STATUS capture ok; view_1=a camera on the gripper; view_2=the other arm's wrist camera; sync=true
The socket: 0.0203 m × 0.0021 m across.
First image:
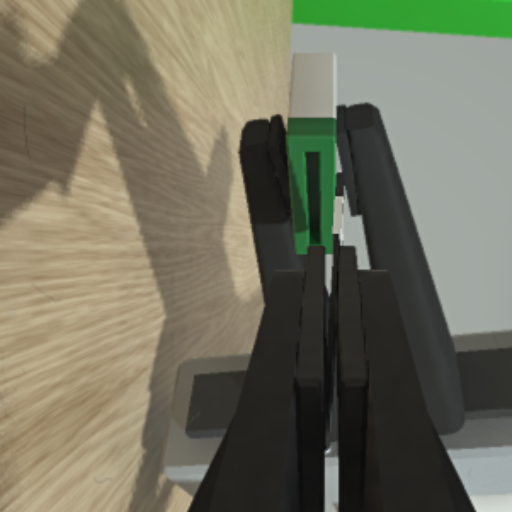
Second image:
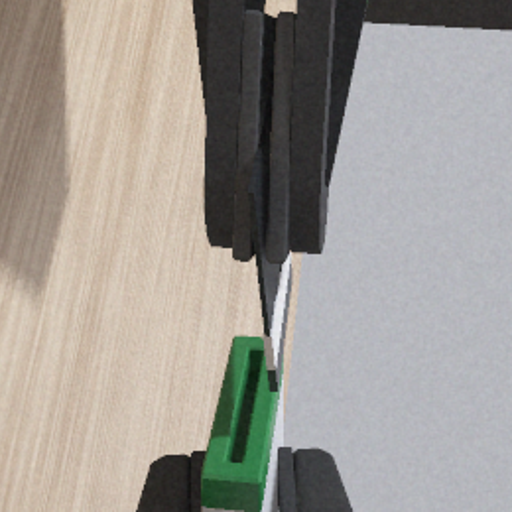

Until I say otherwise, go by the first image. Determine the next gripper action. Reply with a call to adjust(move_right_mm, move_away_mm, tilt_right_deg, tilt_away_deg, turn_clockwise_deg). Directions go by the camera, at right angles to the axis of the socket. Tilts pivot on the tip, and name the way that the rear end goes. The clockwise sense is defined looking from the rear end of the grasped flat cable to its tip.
adjust(-4.2, 4.7, 3, -10, 0)
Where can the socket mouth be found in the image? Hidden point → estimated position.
(313, 203)
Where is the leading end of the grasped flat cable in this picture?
(339, 216)
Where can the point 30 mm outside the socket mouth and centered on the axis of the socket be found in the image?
(308, 358)
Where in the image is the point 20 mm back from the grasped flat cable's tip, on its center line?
(332, 337)
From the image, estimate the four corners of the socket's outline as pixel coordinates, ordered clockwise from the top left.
(304, 152), (318, 152), (320, 245), (309, 245)
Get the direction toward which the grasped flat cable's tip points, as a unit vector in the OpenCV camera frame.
[0.06, -0.89, 0.45]
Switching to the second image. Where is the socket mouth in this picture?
(245, 399)
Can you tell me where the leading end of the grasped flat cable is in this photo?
(281, 330)
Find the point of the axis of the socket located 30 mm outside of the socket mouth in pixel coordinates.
(242, 204)
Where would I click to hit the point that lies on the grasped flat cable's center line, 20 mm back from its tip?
(270, 217)
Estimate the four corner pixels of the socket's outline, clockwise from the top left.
(249, 347), (263, 348), (242, 461), (225, 459)
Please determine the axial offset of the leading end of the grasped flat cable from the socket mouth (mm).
7.8 mm
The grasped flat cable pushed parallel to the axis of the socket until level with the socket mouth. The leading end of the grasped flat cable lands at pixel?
(282, 377)
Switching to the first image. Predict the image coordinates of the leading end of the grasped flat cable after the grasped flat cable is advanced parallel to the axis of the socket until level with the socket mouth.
(339, 181)
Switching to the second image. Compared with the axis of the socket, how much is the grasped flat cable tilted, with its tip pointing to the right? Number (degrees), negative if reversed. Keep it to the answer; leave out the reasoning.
4
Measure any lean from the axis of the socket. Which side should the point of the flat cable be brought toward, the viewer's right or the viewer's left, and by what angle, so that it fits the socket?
The viewer's left, 4°
